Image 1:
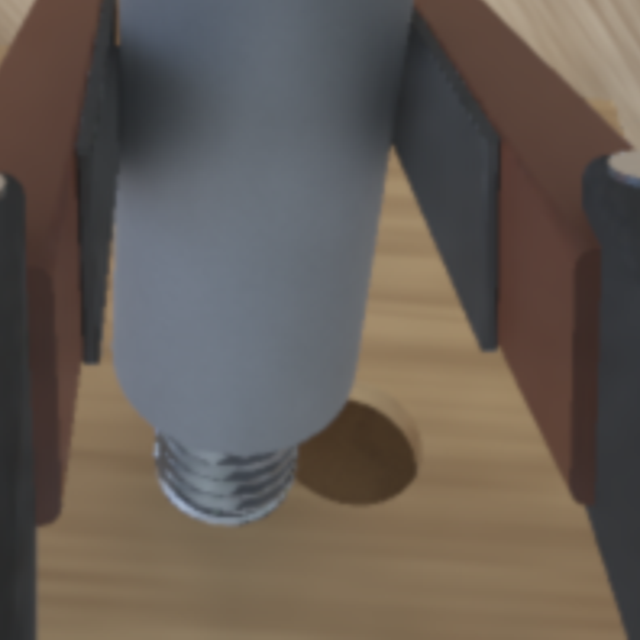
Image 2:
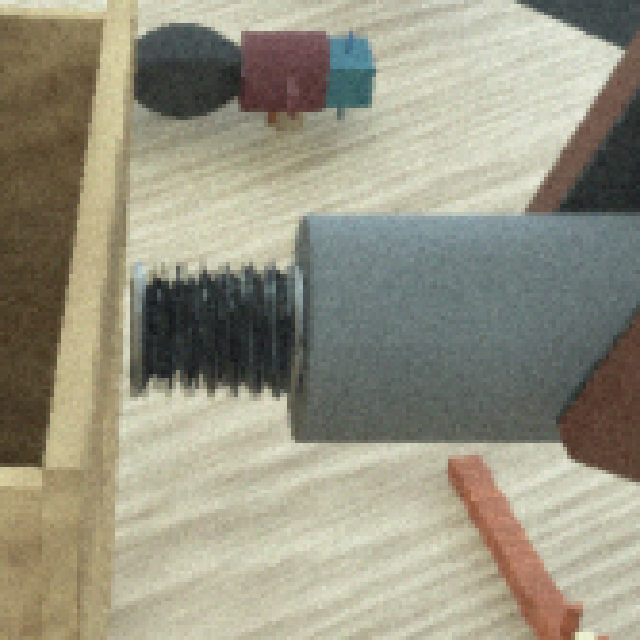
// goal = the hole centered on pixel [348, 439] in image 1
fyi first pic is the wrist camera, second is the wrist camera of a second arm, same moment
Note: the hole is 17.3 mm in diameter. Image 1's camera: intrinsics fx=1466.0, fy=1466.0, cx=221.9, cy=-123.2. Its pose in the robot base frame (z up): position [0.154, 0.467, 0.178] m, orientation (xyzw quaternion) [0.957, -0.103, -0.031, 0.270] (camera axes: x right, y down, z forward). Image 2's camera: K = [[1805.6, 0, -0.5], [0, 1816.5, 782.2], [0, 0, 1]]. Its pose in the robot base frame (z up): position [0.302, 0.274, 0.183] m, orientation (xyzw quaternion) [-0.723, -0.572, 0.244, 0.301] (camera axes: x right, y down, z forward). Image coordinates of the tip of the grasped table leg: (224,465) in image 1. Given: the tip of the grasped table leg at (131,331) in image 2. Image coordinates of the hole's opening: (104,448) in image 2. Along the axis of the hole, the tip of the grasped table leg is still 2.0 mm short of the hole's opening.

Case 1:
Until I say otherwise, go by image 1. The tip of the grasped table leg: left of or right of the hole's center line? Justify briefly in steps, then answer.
Tip at (224,465), hole at (348,439)
Gap along the axis ≈ 2.0 mm
Pushed straight in, it lands at (222,477)
Its miss has a component of 115.3 px left
Scale that way ≈ 8.88 px/mm
Offset = 115.3 / 8.88 = 13.0 mm
Answer: Left
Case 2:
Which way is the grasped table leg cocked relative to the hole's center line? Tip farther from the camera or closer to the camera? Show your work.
Tip at (224,465)
50 mm back along its center line: (254,127)
If it were straight, that would be at (284,122)
The difference has a component of 10.6 px closer to the camera
At about 7.11 px/mm, that's 10.6 / 7.11 = 1.5 mm
Its rear end leans asin(1.5 / 50) = 2° that way, so its tip points farther from the camera
Answer: Farther
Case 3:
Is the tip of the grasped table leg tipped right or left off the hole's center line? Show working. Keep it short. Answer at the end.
Tip at (224,465)
50 mm back along its center line: (254,127)
If it were straight, that would be at (284,122)
The difference has a component of 28.1 px left
At about 10.79 px/mm, that's 28.1 / 10.79 = 2.6 mm
Its rear end leans asin(2.6 / 50) = 3° that way, so its tip points right
Answer: Right
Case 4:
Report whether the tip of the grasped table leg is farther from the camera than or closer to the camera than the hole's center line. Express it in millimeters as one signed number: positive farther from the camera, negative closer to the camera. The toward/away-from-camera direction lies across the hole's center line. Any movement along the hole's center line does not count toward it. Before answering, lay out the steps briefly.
Image 1: tip at (224,465), hole at (348,439)
Image 2: tip at (131,331), hole at (104,448)
Let g be the gap along the axis, d the offset away from image 1's camera, and s the offset to the right in image 1
s ≈ -13.0 mm
In image 1 it looks -6.4 mm out along the axis: 0.63 g + 0.78 d + 0.04 s = -6.4
In image 2 it looks 2.3 mm out along the axis: 1.0 g + 0.01 d - 0.03 s = 2.3
Solving: g = 2.0 mm, d = -9.2 mm
Answer: -9.2
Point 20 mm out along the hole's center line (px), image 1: (376,319)
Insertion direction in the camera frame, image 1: [-0.11, 0.85, 0.52]
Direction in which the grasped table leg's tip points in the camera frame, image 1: [-0.05, 0.84, 0.54]
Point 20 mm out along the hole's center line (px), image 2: (283,456)
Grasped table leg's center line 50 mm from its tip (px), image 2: (568,330)
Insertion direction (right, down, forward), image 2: [-1.00, -0.06, 0.08]
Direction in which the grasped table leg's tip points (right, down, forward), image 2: [-1.00, -0.01, 0.05]
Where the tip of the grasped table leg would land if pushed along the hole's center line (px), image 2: (113,330)
